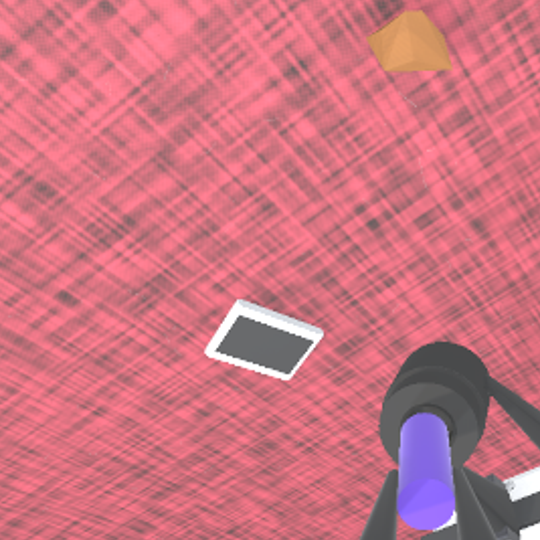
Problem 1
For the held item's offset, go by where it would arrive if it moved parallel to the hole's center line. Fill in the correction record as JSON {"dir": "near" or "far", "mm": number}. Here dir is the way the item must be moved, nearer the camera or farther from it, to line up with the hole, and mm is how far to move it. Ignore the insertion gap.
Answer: {"dir": "far", "mm": 1.6}
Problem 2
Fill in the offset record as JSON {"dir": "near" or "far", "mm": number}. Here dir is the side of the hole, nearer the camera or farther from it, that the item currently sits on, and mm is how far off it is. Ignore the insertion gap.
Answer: {"dir": "near", "mm": 1.6}
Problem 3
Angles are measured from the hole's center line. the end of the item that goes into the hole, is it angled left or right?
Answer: left
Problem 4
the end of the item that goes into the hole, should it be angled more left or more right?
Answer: right
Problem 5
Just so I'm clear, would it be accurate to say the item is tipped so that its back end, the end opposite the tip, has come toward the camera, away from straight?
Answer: Yes
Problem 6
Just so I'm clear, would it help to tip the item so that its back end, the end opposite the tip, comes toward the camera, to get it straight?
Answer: No
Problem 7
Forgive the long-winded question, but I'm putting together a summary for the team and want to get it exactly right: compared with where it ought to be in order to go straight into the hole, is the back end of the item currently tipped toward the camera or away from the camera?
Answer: Toward
